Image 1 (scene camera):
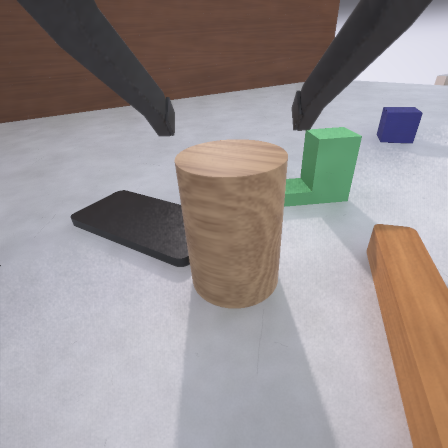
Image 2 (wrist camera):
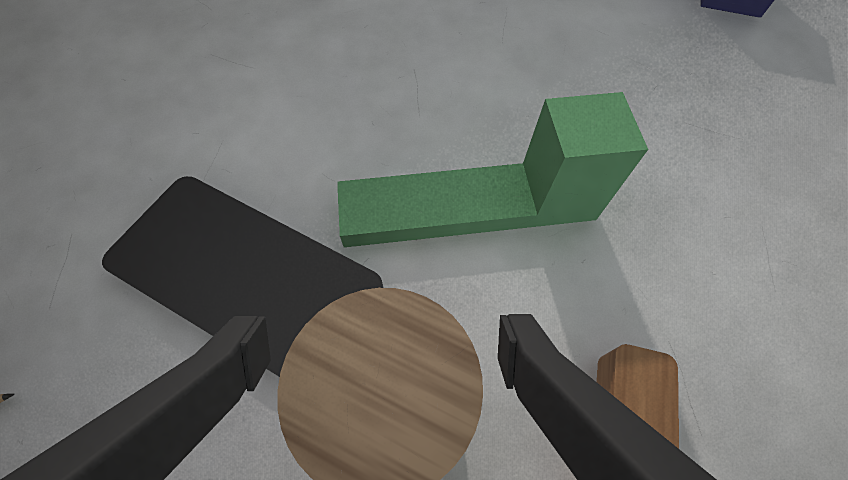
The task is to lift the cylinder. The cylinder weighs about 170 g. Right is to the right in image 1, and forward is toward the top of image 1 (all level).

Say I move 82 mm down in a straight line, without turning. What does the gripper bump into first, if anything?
The cylinder
